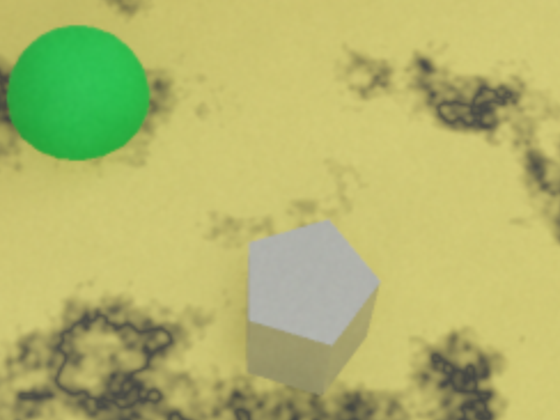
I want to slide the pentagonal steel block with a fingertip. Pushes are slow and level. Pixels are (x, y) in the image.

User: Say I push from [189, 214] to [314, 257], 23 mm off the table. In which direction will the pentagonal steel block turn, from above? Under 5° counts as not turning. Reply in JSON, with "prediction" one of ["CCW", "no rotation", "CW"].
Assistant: {"prediction": "CW"}
